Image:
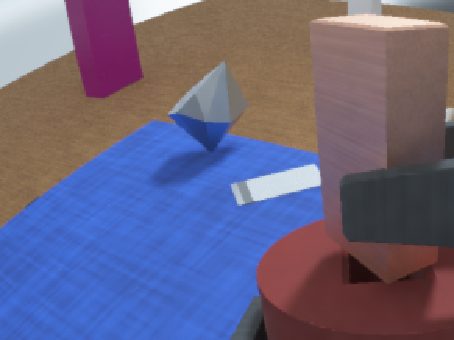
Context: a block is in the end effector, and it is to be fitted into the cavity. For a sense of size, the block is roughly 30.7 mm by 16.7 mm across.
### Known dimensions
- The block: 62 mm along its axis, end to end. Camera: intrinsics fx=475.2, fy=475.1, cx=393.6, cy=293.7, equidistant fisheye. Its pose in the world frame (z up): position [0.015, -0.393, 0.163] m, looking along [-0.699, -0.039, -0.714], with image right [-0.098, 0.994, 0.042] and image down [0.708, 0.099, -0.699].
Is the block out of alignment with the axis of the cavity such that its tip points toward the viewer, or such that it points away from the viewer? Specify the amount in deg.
8° away
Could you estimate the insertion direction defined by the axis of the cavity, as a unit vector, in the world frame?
[0.25, 0.08, -0.96]
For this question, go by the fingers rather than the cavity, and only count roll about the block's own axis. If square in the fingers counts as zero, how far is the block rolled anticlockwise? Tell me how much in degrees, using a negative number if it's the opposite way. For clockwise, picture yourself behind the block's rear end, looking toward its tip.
31
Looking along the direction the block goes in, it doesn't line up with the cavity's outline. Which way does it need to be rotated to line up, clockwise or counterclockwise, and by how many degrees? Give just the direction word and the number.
clockwise 31
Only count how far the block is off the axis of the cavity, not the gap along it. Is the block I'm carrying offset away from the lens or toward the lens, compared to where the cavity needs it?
It's offset toward the lens.
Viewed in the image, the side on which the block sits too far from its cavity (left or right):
Left
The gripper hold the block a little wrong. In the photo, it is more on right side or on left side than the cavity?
Left side
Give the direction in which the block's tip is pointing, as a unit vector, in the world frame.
[0.12, 0.05, -0.99]
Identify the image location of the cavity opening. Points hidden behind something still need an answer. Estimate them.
(383, 249)
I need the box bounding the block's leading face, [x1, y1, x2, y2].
[328, 220, 433, 283]
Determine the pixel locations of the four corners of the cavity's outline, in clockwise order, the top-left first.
(346, 229), (409, 225), (427, 274), (349, 280)
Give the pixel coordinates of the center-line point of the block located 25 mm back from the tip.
(377, 166)
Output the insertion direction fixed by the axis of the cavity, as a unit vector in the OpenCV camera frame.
[0.02, 0.86, 0.51]
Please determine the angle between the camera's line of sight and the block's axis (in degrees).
57
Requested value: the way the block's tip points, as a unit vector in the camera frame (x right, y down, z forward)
[0.00, 0.78, 0.62]
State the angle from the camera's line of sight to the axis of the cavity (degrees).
65
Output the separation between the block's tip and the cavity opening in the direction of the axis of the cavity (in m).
0.0040
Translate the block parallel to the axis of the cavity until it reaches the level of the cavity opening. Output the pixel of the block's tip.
(379, 261)
